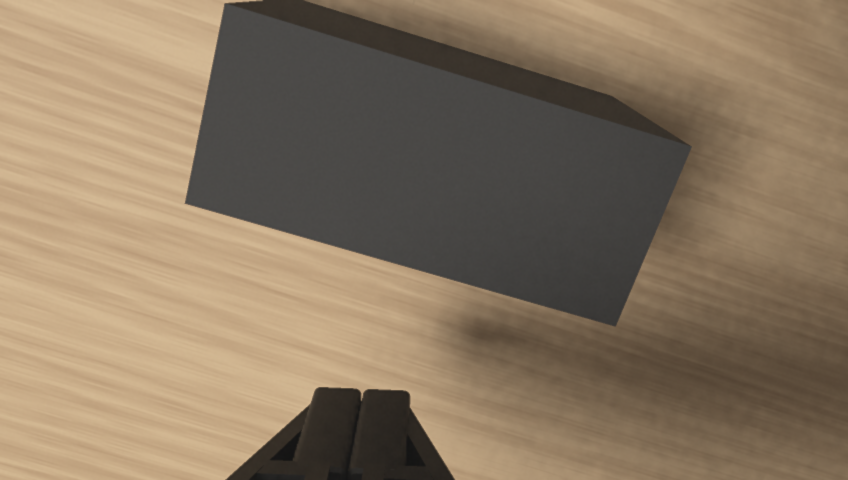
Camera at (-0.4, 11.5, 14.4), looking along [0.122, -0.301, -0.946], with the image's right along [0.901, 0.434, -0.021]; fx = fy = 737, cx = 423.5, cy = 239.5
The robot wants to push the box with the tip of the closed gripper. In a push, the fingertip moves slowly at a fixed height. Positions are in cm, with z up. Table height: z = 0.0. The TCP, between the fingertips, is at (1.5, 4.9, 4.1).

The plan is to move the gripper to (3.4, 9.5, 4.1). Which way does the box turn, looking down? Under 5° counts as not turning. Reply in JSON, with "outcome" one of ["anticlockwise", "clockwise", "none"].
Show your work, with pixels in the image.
The push goes from (362, 428) to (610, 238).
In the image, it goes mostly right.
The center of mass is at (434, 140). Projected to the push's height, it's at (433, 163).
The push's line passes below the center of mass.
Pushing right, below the center of mass, turns it counterclockwise.
Answer: {"outcome": "anticlockwise"}

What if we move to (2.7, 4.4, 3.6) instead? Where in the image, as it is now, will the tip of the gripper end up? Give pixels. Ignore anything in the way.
(419, 461)

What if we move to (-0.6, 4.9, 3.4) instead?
(251, 357)

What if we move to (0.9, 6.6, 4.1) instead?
(373, 326)
